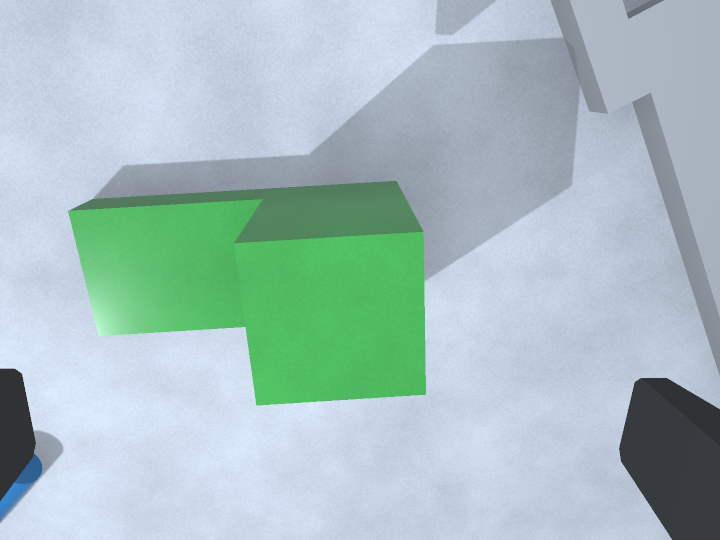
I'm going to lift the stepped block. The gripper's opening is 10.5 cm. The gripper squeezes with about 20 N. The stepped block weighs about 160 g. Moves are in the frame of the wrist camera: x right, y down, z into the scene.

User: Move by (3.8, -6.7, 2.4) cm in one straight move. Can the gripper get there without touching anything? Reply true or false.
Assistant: true
